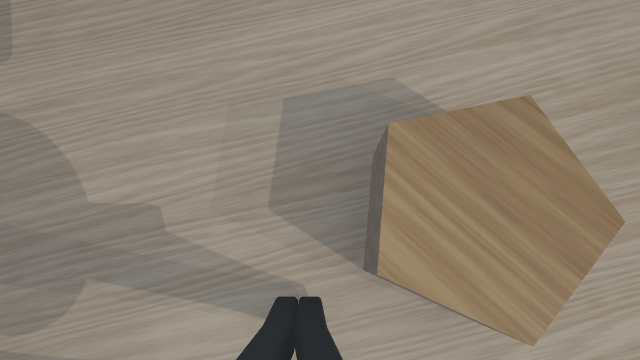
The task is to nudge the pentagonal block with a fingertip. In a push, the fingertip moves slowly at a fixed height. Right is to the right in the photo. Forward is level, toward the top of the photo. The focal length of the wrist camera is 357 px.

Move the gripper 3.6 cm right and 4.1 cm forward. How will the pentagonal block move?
It slides, and turns clockwise by about 15° (seen from above).
